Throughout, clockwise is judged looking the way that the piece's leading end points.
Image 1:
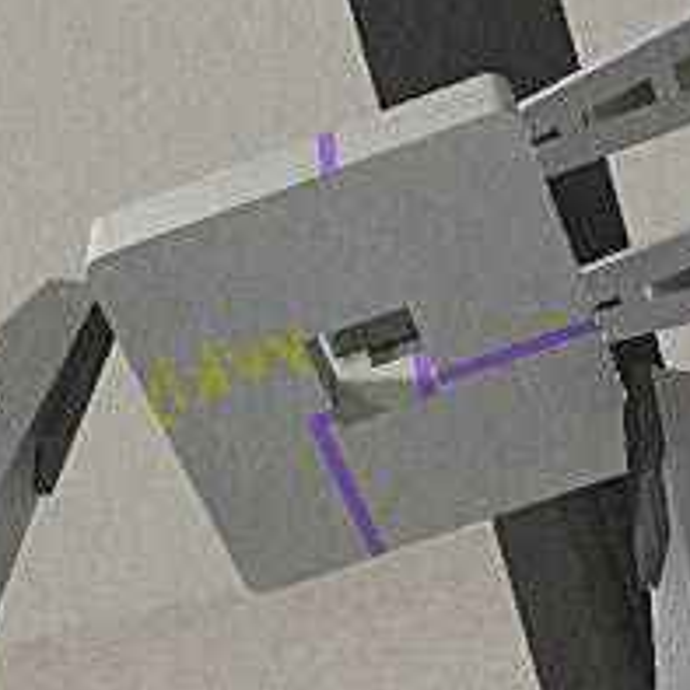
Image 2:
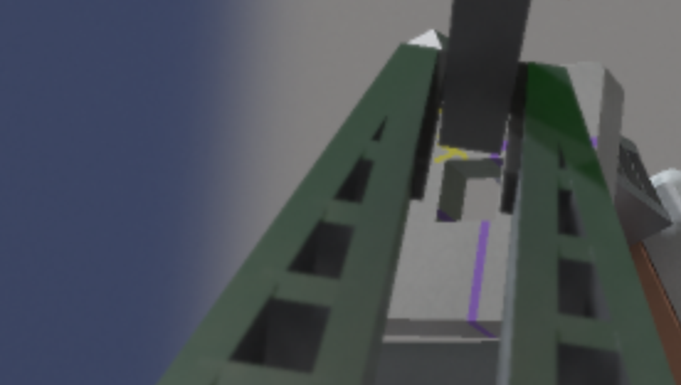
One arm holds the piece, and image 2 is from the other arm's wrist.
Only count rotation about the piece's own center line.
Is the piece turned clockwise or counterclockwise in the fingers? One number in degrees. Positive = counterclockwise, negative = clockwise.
+28
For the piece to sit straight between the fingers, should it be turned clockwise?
Yes
